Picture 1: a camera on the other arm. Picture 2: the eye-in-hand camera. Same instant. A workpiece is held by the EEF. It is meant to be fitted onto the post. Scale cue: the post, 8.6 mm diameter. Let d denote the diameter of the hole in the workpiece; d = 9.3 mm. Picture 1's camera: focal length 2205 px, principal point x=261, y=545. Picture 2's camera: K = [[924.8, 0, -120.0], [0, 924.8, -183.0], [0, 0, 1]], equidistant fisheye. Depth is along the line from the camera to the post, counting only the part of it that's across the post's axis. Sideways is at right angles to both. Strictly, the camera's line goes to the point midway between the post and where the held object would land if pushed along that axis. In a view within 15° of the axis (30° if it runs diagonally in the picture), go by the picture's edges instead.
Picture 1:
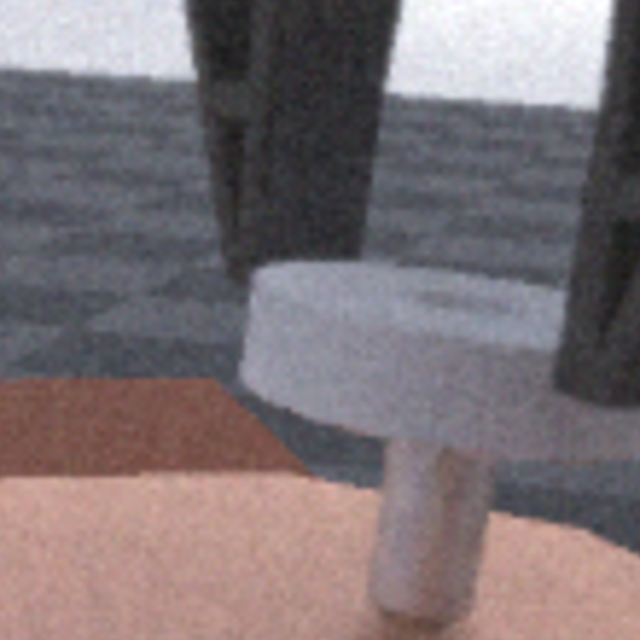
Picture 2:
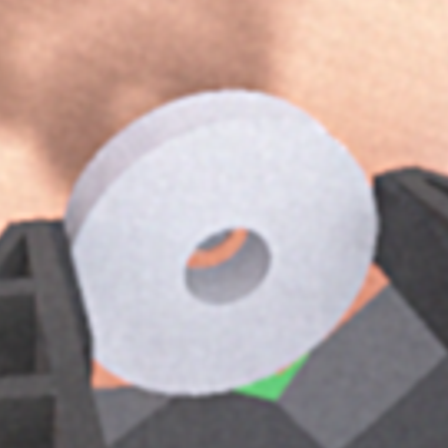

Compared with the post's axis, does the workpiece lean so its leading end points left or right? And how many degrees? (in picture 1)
0 degrees
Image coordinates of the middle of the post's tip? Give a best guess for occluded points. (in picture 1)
x=449, y=415
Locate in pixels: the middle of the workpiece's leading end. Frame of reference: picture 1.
x=451, y=406
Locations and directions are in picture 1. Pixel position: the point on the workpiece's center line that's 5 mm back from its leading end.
x=461, y=342
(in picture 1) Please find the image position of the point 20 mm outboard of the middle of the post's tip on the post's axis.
x=490, y=155
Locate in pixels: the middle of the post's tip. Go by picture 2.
x=206, y=227
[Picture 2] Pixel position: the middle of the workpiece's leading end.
x=207, y=231
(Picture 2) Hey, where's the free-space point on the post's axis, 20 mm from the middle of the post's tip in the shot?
x=261, y=325
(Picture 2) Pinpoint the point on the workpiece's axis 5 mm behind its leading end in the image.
x=220, y=253
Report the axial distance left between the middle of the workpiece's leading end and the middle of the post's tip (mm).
0.7 mm
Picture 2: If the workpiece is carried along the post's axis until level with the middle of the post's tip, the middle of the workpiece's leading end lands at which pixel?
x=206, y=228
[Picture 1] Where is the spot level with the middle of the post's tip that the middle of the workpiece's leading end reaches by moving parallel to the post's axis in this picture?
x=450, y=415
